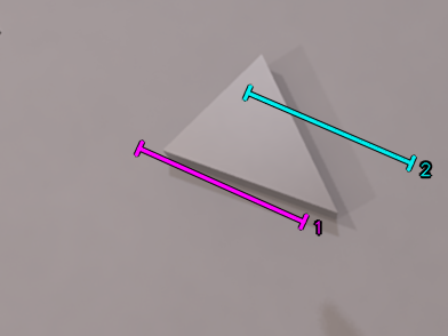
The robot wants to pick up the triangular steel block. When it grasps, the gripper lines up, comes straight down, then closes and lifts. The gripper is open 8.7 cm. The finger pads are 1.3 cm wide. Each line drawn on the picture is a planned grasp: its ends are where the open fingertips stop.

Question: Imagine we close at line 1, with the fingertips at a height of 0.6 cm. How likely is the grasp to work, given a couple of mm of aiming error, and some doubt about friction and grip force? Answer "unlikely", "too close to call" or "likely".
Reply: unlikely
